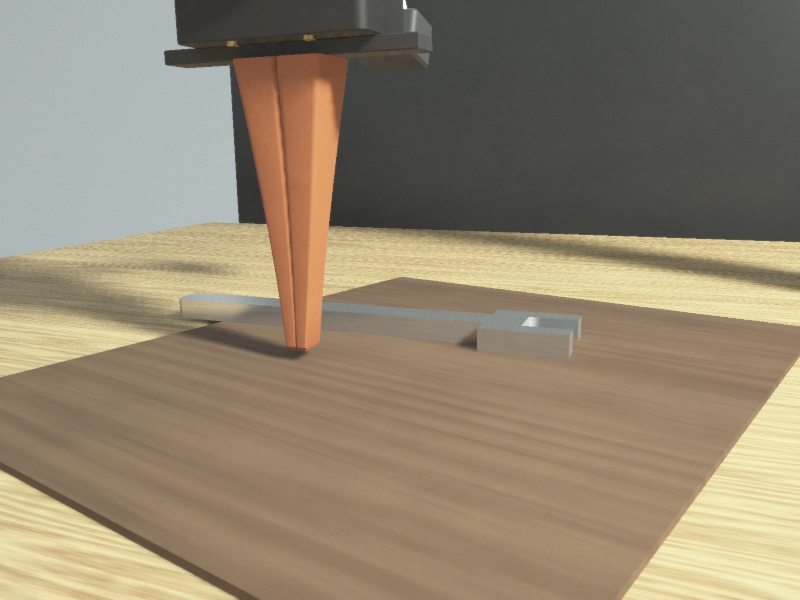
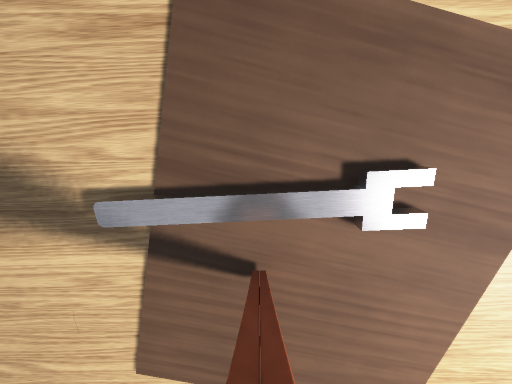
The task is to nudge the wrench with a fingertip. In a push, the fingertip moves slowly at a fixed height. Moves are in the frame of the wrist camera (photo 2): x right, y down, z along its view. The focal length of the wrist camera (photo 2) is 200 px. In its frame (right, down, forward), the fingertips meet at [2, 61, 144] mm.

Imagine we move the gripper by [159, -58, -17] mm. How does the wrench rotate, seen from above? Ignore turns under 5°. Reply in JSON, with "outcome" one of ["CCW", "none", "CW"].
{"outcome": "none"}

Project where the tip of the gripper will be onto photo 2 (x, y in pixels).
[508, 197]

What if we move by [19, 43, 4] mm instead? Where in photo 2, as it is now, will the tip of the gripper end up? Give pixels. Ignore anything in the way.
[284, 332]

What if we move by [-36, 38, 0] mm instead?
[208, 328]
